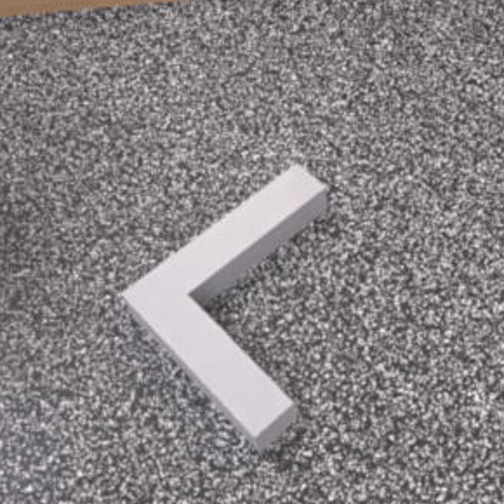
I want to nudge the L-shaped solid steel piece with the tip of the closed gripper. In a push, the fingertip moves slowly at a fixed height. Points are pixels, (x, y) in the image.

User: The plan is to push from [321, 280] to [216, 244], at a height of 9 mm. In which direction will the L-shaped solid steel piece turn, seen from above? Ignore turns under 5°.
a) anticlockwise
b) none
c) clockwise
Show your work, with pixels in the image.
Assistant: In the image, it goes mostly left.
The center of mass is at [227, 295].
The push's line passes above the center of mass.
Pushing left, above the center of mass, turns it counterclockwise.
Answer: a
